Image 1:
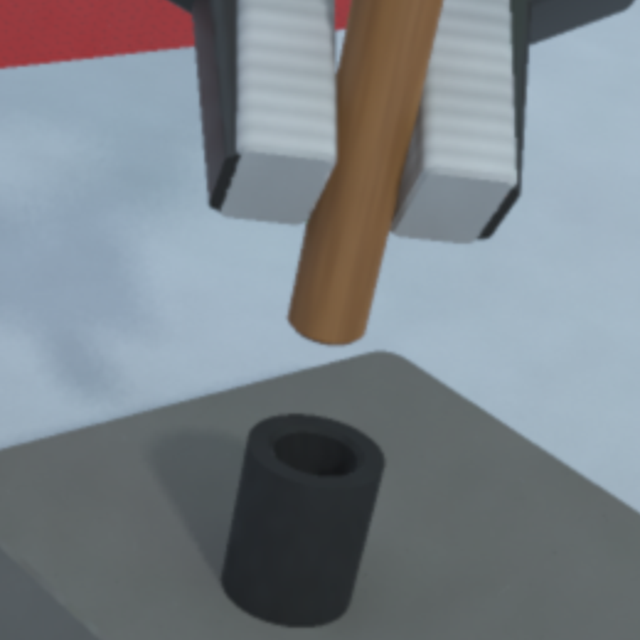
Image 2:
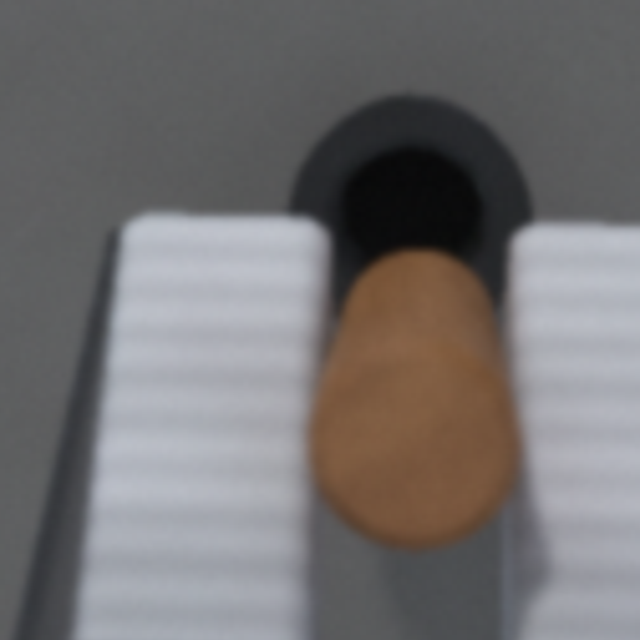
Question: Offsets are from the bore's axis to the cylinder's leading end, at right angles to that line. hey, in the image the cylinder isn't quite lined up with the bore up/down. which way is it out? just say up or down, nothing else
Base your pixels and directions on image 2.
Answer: down

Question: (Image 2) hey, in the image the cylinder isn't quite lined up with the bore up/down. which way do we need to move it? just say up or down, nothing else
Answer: up
